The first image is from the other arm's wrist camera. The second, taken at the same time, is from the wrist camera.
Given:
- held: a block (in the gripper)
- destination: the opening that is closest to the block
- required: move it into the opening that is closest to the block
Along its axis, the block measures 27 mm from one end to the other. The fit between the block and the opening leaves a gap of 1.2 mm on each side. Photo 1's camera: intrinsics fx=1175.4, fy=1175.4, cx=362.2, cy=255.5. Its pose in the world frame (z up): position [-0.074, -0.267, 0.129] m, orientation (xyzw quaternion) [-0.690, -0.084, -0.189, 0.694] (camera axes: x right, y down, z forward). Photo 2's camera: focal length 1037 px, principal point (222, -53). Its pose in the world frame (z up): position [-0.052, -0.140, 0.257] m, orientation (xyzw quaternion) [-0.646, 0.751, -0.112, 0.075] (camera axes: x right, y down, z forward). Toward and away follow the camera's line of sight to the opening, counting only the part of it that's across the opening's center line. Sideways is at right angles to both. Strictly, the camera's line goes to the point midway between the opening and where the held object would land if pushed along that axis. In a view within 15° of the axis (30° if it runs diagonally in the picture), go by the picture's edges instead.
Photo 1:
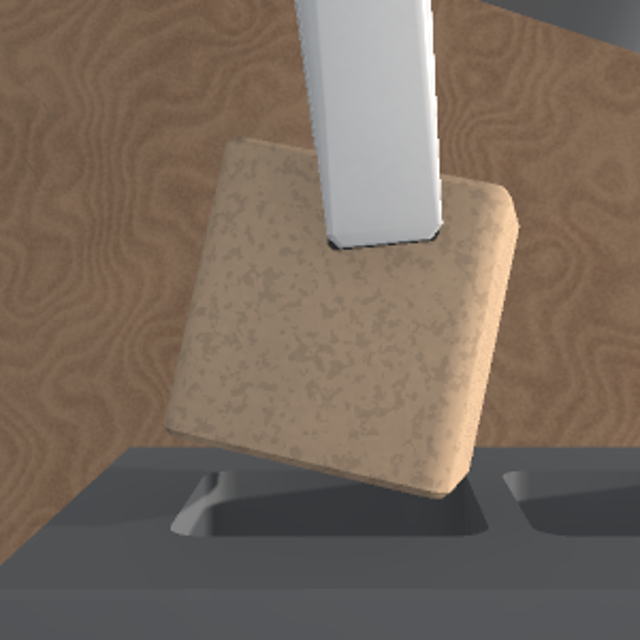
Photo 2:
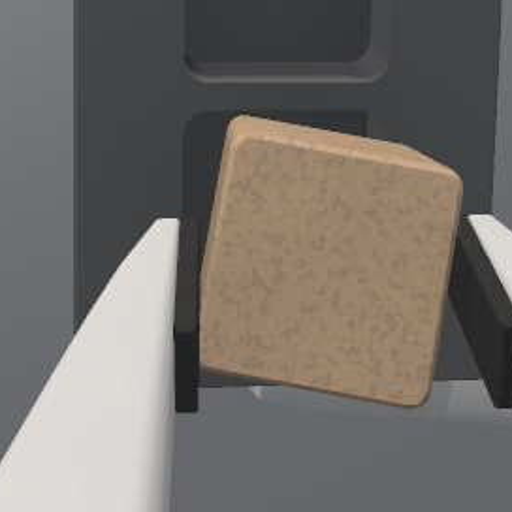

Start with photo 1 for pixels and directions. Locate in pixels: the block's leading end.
(326, 456)
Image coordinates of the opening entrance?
(332, 499)
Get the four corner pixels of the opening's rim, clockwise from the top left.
(207, 470), (464, 470), (492, 536), (163, 536)
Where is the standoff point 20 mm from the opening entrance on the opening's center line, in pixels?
(332, 295)
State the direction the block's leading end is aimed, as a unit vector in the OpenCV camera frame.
[-0.21, 0.98, -0.06]
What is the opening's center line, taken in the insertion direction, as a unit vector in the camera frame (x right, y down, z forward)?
[0.00, 1.00, 0.02]
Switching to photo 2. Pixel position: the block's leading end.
(307, 226)
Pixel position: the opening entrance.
(284, 209)
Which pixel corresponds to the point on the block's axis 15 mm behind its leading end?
(319, 248)
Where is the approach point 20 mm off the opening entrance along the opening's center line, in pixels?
(308, 271)
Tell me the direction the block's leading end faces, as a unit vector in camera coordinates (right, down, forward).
[-0.01, 0.09, 1.00]
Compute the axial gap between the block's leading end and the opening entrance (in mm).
4.7
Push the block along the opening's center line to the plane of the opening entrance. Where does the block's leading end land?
(302, 213)
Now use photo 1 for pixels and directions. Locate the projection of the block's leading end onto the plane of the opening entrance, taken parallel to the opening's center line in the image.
(326, 505)
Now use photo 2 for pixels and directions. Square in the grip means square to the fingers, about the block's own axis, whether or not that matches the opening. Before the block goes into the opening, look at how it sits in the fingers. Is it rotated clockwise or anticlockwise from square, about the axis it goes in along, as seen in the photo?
It's rotated clockwise from square.
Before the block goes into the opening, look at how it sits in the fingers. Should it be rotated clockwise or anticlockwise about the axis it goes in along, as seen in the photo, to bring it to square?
It should be rotated anticlockwise.
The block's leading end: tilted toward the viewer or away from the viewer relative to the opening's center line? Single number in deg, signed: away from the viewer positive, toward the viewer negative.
13
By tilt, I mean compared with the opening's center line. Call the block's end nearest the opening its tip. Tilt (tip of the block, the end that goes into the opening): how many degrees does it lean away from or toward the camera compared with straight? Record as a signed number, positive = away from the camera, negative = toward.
13°
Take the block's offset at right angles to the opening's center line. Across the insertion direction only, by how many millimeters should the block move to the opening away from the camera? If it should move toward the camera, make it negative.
-1.4 mm
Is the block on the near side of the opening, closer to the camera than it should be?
No
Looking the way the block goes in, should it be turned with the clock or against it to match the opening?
Against it
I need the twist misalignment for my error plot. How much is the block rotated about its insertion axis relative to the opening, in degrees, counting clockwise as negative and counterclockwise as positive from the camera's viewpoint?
-10°
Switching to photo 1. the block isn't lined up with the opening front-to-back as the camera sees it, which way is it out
forward, toward the camera
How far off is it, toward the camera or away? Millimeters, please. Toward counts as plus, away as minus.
+2.5 mm
